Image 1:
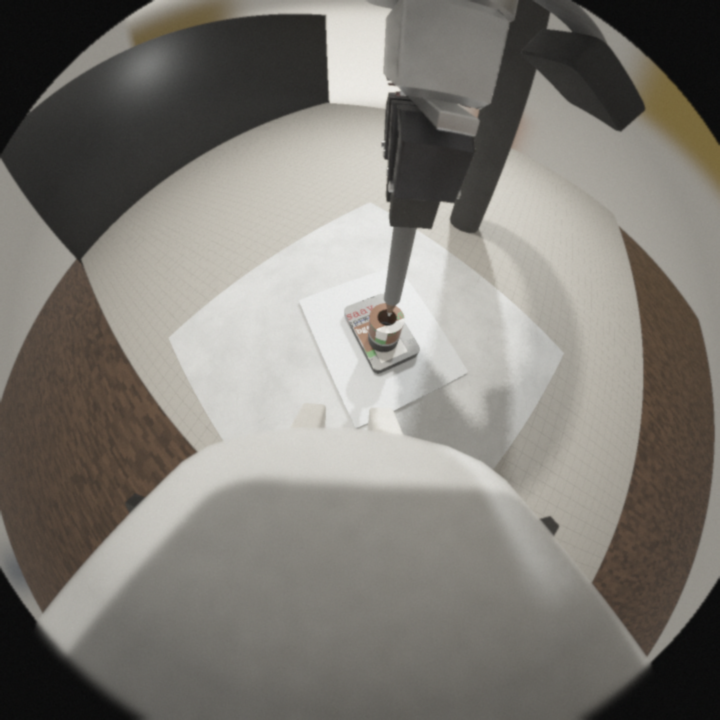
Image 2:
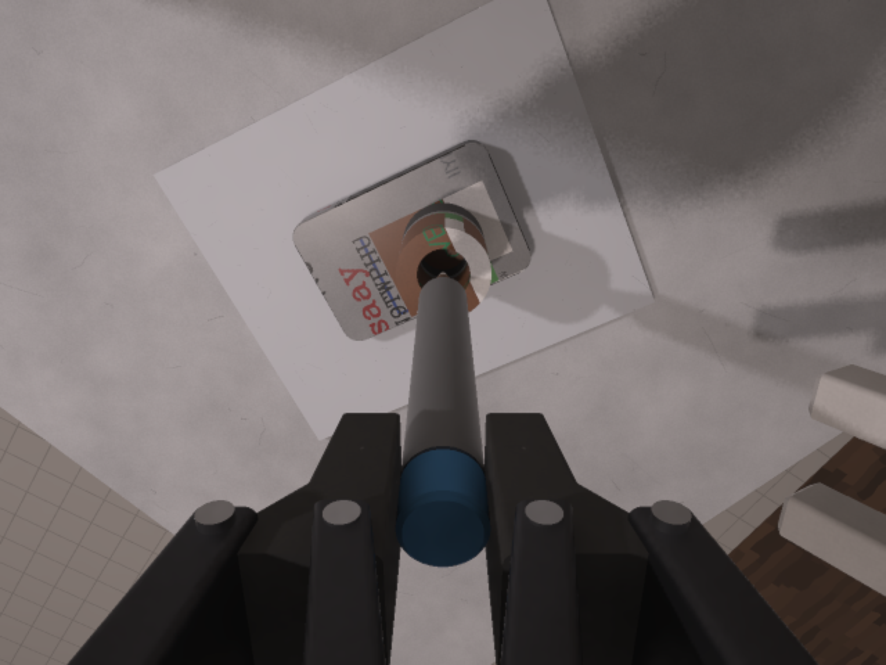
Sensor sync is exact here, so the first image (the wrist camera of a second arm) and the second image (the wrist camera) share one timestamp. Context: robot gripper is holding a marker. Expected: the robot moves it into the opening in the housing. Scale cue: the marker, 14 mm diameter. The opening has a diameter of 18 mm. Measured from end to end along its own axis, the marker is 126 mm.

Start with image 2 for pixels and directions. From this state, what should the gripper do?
It's lined up and straight, so slide it straight in.
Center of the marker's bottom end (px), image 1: (389, 315)
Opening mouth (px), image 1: (387, 317)
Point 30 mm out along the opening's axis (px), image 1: (390, 297)
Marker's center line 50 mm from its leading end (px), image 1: (395, 278)
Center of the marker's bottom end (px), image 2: (443, 274)
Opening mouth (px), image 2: (443, 274)
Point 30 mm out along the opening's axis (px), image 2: (443, 306)
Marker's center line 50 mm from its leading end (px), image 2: (443, 333)
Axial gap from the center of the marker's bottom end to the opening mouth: 3.5 mm
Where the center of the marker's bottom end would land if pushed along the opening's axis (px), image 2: (443, 271)
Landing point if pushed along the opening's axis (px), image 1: (388, 317)

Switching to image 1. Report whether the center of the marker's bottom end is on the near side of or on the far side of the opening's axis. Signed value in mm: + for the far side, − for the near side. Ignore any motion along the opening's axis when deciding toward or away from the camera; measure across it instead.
0.5

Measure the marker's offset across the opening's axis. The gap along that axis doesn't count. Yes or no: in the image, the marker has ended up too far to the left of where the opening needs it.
No

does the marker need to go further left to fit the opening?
yes
